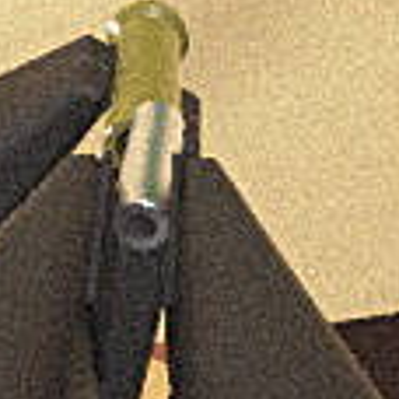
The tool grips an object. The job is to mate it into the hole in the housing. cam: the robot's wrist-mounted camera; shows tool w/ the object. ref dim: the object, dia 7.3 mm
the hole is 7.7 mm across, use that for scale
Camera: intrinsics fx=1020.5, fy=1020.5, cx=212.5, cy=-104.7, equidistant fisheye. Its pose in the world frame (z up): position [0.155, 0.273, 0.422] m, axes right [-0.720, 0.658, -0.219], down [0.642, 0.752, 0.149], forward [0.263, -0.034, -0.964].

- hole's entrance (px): (140, 147)
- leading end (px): (157, 123)
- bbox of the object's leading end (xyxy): [131, 101, 183, 145]
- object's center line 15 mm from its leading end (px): (147, 181)
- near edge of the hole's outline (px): (141, 126)
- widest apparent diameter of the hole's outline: 52 px
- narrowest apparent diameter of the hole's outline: 41 px
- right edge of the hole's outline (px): (166, 148)
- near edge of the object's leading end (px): (159, 101)
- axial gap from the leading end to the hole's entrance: 2.6 mm
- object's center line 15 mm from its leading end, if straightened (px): (154, 191)
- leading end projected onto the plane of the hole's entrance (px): (158, 112)
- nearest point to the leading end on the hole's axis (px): (140, 158)

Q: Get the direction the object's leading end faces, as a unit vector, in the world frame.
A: [0.04, -0.23, -0.97]

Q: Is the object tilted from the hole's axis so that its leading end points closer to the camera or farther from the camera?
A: farther

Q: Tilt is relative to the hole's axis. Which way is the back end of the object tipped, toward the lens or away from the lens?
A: Toward the lens

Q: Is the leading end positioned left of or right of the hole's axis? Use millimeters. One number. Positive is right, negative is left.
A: +2.2

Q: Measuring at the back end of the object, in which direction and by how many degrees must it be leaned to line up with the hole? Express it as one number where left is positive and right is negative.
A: -4°

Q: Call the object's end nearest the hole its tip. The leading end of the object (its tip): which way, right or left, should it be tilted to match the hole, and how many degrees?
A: Left, 4°

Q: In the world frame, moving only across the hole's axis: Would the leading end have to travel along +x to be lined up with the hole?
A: yes

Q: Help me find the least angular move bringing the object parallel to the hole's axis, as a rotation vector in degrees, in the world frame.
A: [-7, 2, -1]

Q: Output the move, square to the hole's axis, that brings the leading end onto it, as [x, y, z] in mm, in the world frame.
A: [6.3, 2.4, -0.9]

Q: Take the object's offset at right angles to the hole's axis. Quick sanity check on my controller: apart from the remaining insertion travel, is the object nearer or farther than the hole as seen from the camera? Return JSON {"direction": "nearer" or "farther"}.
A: {"direction": "nearer"}
